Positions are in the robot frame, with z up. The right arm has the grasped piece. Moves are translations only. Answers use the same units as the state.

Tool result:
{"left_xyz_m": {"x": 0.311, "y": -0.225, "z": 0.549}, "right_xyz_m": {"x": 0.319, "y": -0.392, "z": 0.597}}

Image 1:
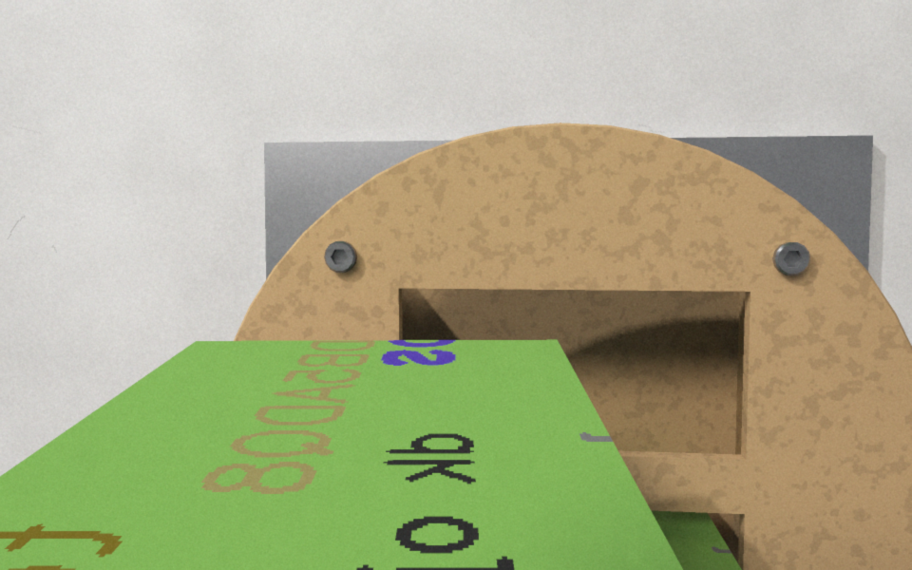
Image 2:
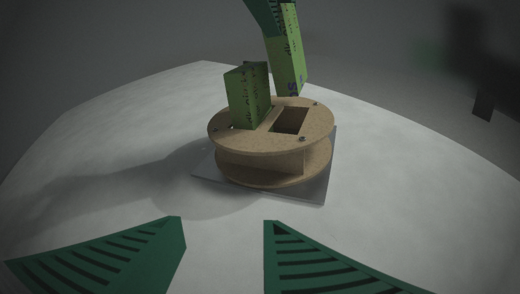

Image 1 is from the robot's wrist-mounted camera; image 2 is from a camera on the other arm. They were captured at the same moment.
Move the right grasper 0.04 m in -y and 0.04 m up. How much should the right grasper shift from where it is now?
{"x": 0.000, "y": -0.040, "z": 0.040}
